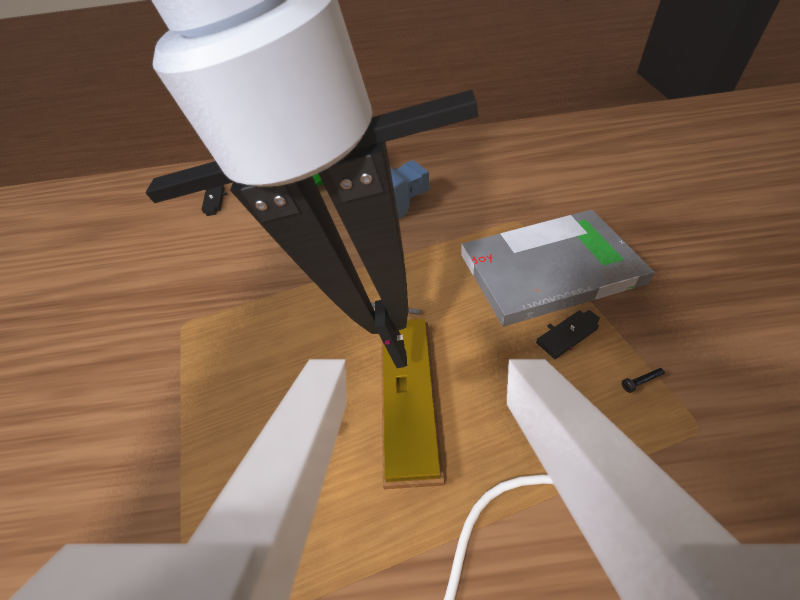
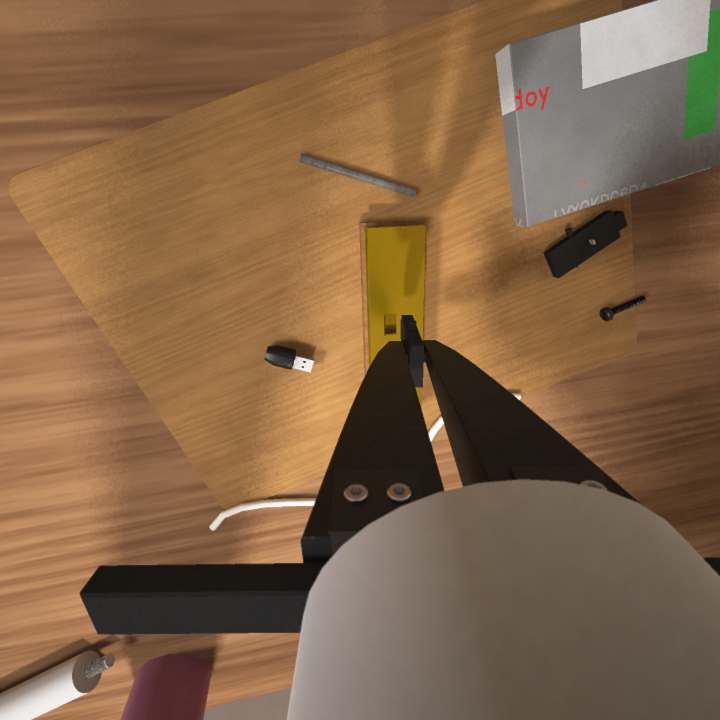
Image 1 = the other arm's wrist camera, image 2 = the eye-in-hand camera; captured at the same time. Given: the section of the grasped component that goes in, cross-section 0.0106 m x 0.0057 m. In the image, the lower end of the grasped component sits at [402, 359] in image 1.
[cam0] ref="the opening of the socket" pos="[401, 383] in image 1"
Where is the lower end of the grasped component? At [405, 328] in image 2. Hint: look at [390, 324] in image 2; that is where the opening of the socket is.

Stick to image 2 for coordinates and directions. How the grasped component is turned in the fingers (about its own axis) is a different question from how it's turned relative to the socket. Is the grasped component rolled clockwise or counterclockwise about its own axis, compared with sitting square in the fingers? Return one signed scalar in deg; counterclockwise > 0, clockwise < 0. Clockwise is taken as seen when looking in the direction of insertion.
0
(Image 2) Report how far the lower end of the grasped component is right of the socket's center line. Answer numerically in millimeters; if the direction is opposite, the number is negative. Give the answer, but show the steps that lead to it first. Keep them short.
Tip at [405, 328], socket at [390, 324]
Gap along the axis ≈ 23.7 mm
Pushed straight in, it lands at [395, 317]
Its miss has a component of 4.4 px right
Scale that way ≈ 1.62 px/mm
Offset = 4.4 / 1.62 = 2.7 mm
Final answer: 2.7
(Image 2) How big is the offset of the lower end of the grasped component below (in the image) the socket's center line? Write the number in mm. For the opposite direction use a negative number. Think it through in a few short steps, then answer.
Tip at [405, 328], socket at [390, 324]
Gap along the axis ≈ 23.7 mm
Pushed straight in, it lands at [395, 317]
Its miss has a component of 7.2 px up in the image
Scale that way ≈ 1.6 px/mm
Offset = 7.2 / 1.6 = 4.5 mm
Final answer: -4.5
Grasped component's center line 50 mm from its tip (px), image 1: [381, 315]
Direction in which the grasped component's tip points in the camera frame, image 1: [0.25, 0.62, 0.74]
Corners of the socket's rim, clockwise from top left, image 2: [384, 315], [396, 314], [396, 333], [385, 334]
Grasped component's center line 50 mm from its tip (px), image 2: [416, 365]
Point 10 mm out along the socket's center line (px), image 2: [394, 329]
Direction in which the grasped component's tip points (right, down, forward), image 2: [0.01, -0.38, 0.92]
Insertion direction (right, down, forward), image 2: [-0.16, -0.37, 0.92]
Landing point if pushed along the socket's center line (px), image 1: [405, 378]
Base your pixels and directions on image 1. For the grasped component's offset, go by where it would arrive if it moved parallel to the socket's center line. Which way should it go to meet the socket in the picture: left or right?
Left
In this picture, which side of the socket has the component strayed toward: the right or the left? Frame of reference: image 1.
It has strayed toward the right.
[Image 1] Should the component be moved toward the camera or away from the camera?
toward the camera
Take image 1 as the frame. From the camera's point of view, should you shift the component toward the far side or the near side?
The near side
